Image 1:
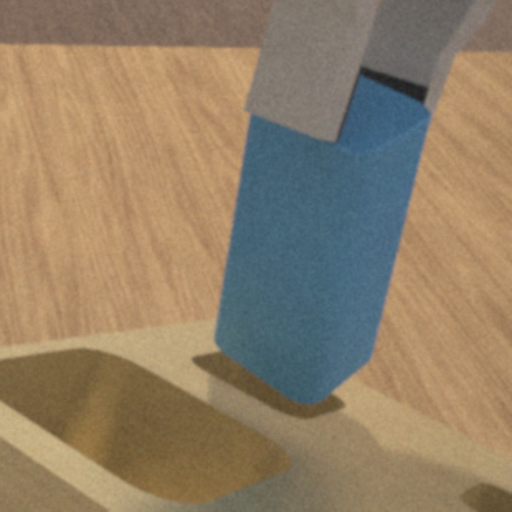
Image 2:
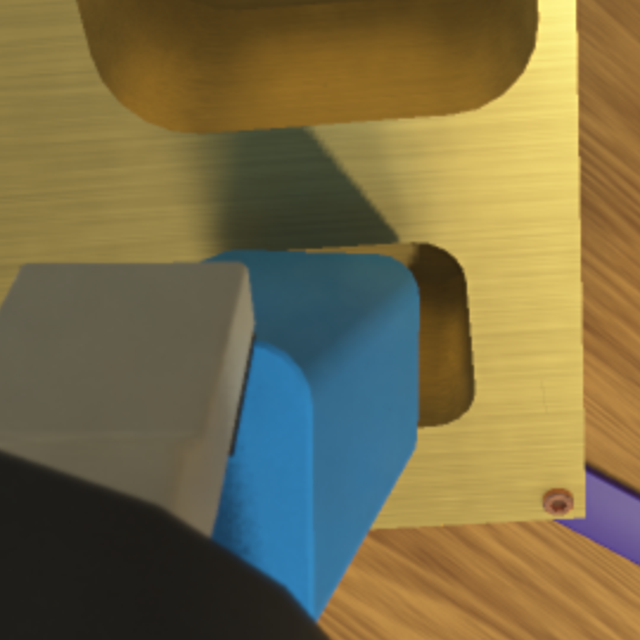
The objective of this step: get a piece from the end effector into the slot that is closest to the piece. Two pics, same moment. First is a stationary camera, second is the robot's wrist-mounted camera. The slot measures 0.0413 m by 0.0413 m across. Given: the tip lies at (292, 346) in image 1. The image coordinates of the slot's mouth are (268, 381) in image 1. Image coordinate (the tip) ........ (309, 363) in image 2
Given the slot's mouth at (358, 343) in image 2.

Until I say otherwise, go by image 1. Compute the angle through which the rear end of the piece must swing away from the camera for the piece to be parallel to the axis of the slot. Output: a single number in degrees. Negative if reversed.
+26.2
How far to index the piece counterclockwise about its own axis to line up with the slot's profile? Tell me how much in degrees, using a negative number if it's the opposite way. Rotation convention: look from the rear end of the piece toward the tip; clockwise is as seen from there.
+4.0
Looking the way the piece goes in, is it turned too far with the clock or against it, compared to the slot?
With it
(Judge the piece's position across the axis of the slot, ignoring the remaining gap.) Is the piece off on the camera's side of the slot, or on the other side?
the camera's side
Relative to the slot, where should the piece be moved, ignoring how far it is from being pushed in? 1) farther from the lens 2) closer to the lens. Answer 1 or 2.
1
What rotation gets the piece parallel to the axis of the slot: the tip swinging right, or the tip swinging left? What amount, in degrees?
Left, 5.2°
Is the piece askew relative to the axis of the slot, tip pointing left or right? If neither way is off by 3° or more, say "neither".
Right
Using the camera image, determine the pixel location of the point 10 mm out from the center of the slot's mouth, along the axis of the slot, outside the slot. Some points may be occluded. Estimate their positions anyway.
(278, 351)
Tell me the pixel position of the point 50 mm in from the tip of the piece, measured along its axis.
(320, 211)
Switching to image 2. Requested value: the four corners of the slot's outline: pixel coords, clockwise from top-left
(226, 254), (462, 238), (478, 424), (265, 436)
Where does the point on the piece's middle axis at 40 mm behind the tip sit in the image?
(248, 414)
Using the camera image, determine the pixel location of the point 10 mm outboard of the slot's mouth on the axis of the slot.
(355, 376)
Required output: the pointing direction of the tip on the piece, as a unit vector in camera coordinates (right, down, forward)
[0.13, -0.25, 0.96]
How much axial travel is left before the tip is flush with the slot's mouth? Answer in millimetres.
15.5 mm
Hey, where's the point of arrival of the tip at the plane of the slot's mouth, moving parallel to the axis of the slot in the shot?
(316, 311)
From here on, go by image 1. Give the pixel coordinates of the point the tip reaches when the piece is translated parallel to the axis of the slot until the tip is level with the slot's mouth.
(276, 394)
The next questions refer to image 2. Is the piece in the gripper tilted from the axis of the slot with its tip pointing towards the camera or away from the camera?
Away
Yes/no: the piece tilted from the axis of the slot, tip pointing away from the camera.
Yes
